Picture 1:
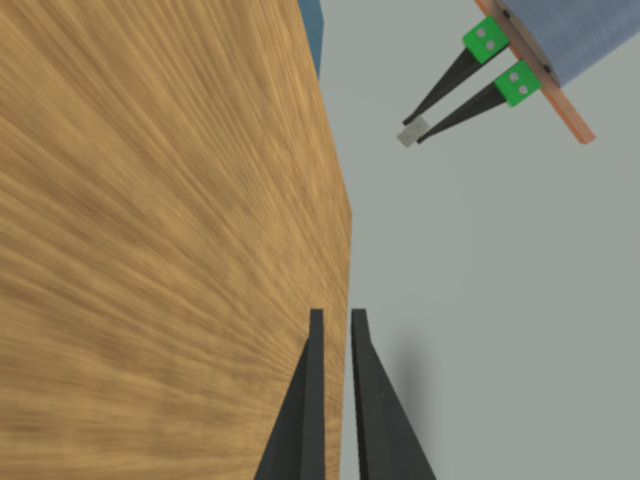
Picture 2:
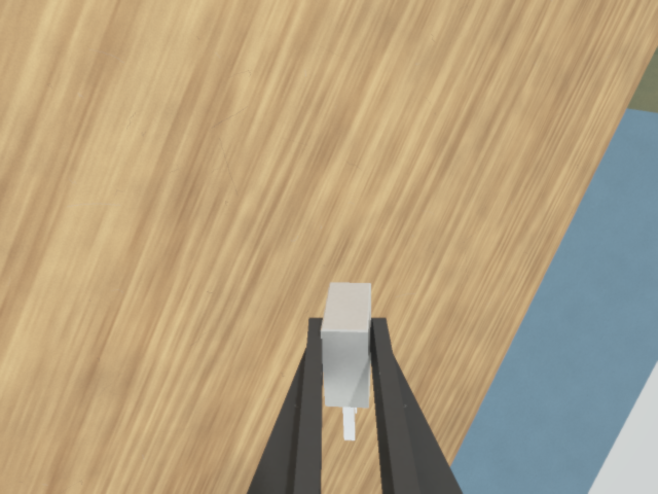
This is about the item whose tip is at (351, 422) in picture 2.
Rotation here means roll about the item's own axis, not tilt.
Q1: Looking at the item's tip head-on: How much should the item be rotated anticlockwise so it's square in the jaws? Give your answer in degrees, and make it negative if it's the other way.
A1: -6
